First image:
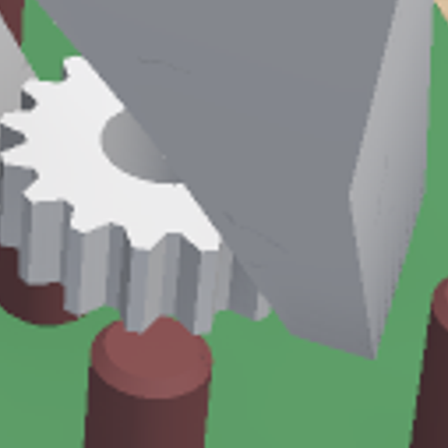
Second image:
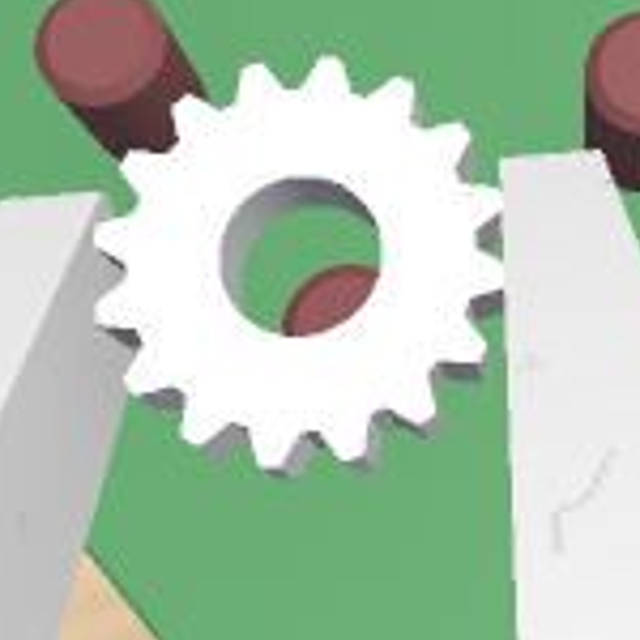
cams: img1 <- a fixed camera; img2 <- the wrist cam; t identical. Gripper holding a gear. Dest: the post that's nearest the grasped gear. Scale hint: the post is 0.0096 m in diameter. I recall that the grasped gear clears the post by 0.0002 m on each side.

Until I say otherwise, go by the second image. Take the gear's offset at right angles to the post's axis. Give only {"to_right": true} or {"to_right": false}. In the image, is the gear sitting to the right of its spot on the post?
{"to_right": false}
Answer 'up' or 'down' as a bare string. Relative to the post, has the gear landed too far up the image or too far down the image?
up
